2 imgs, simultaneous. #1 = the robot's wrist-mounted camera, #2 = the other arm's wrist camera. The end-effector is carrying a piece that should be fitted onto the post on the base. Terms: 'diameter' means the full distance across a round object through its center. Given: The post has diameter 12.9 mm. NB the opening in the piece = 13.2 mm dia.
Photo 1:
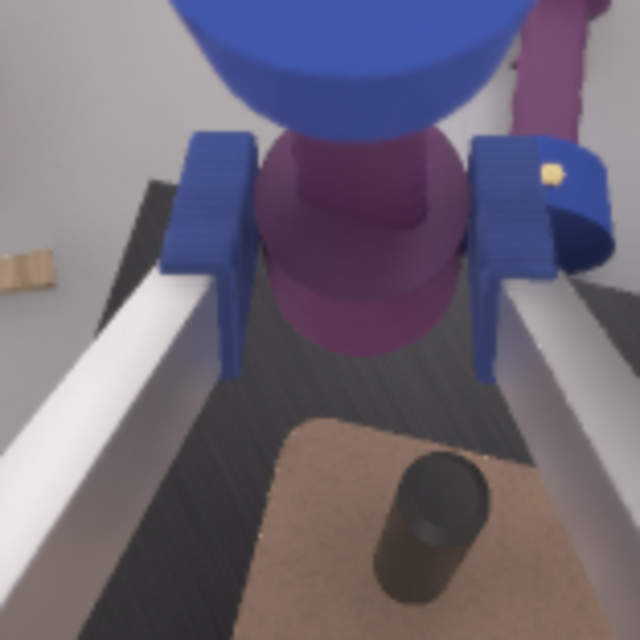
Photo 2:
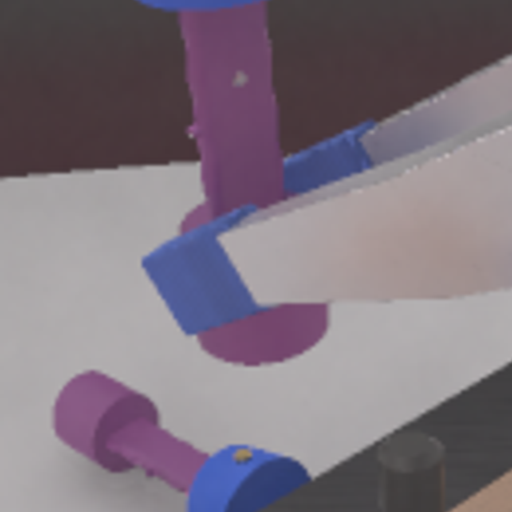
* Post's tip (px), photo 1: [446, 494]
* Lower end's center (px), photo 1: [363, 261]
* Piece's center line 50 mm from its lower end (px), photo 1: [358, 85]
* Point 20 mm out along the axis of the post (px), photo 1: [466, 452]
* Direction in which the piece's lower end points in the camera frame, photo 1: [0.00, 0.50, 0.87]
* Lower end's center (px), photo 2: [262, 325]
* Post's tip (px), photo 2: [409, 443]
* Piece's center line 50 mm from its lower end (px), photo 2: [231, 75]
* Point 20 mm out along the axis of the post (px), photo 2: [404, 354]
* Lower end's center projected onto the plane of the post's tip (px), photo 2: [278, 447]
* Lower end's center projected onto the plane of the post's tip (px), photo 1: [349, 337]
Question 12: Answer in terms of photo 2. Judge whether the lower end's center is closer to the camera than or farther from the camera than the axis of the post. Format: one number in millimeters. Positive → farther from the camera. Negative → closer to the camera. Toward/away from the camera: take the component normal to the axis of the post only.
3
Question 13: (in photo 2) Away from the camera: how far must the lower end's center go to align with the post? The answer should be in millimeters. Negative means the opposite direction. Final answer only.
-3
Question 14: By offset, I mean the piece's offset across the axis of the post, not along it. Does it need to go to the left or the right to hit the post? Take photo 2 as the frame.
right
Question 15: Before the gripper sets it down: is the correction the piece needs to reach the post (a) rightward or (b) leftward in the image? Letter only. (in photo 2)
a
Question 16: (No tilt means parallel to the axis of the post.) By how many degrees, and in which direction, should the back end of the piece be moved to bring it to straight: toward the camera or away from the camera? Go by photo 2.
6.3°, away from the camera
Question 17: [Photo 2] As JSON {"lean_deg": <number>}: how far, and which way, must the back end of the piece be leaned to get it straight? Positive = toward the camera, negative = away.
{"lean_deg": -6.3}
